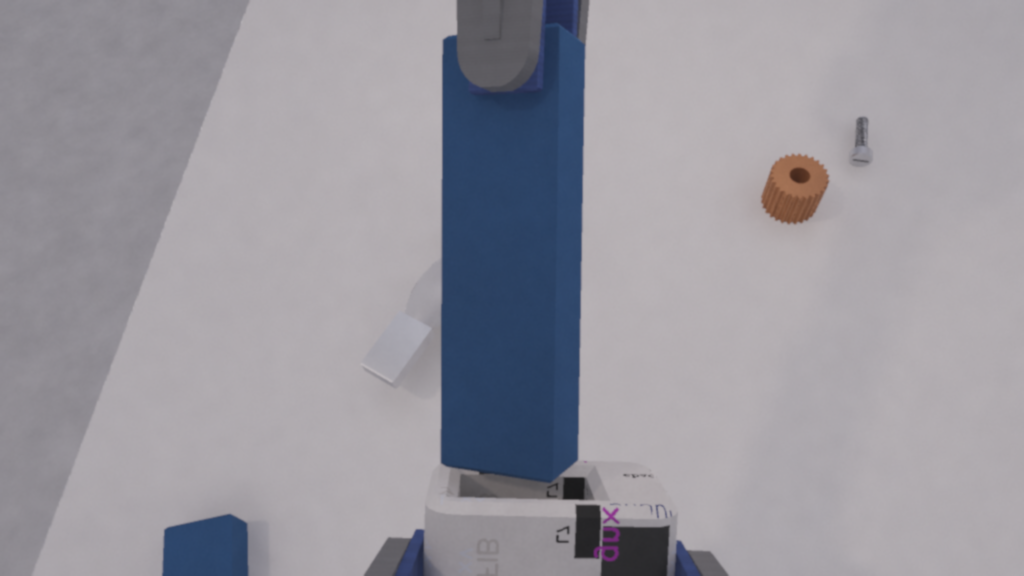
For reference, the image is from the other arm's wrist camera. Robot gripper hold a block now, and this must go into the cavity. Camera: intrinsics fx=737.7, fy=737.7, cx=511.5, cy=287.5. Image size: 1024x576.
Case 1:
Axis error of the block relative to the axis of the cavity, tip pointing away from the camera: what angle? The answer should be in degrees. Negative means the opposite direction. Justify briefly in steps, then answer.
If it were straight, the block would be seen about 72° from end-on
It's seen about 72° from end-on
Its rear end leans 72 - 72 = 0°
Final answer: 0

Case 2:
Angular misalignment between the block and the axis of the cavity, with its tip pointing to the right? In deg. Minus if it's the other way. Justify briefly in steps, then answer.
Tip at [510, 465]
50 mm back along its center line: [512, 212]
If it were straight, that would be at [519, 212]
The difference has a component of 6.4 px to the left
At about 5.17 px/mm, that's 6.4 / 5.17 = 1.2 mm
Its rear end leans asin(1.2 / 50) = 1° that way, so its tip points to the right
Final answer: 1

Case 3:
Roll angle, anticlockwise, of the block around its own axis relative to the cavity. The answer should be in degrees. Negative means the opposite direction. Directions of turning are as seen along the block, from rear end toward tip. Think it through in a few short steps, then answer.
Across its tip, its midline runs from [461, 458] to [561, 473]
Matched to the cavity, that would run from [454, 465] to [565, 466]
So it's rolled about 26° clockwise
Final answer: -26

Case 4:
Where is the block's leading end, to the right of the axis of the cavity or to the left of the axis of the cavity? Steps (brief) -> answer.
Tip at [510, 465], cavity at [525, 479]
Gap along the axis ≈ 2.6 mm
Pushed straight in, it lands at [509, 478]
Its miss has a component of 16.1 px to the left
Scale that way ≈ 5.05 px/mm
Offset = 16.1 / 5.05 = 3.2 mm
Final answer: left

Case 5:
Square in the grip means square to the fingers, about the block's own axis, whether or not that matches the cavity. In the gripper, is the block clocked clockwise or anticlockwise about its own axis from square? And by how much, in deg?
0 degrees
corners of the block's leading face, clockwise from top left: [446, 466], [475, 450], [572, 465], [550, 483]
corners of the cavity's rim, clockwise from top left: [460, 464], [586, 468], [598, 496], [457, 493]
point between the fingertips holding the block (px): [523, 100]
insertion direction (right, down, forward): [-0.04, 1.00, 0.08]
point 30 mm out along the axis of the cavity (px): [531, 329]
